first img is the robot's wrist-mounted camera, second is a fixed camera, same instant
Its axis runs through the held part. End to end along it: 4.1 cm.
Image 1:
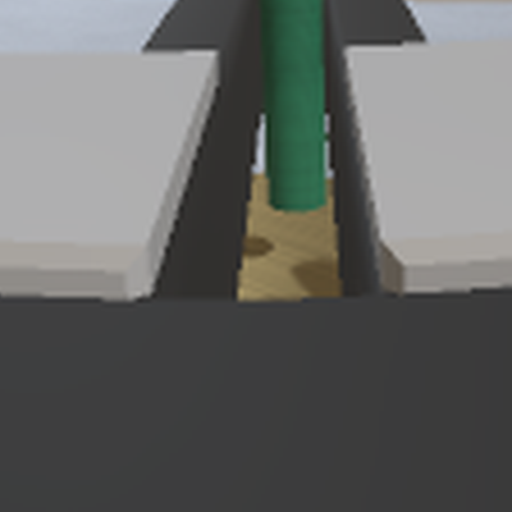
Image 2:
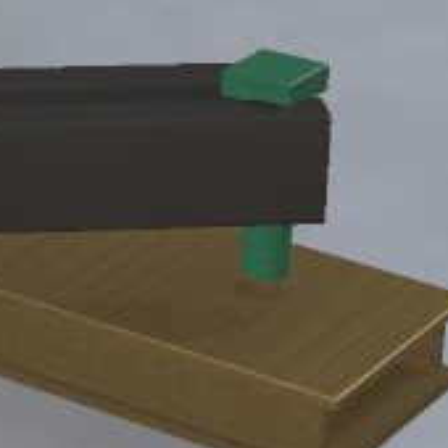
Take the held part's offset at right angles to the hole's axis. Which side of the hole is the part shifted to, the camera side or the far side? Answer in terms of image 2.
The camera side, 8 mm.
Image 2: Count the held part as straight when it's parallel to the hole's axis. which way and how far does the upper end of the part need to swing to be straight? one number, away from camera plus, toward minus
-2°
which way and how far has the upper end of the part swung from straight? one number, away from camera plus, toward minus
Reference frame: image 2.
+2°
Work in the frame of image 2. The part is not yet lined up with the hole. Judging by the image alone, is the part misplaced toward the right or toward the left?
Toward the right
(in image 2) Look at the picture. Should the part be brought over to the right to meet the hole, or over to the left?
left
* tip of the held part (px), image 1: (297, 201)
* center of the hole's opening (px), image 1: (243, 246)
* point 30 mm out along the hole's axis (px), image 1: (243, 65)
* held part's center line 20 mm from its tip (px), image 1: (293, 78)
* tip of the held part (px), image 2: (265, 270)
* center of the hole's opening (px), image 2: (257, 289)
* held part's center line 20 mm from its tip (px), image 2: (270, 171)
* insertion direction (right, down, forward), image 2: [-0.03, 0.85, 0.52]
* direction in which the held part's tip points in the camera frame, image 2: [-0.03, 0.87, 0.48]
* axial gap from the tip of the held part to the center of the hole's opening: 8 mm
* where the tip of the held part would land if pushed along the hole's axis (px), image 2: (262, 308)
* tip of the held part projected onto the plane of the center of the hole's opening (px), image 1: (296, 248)
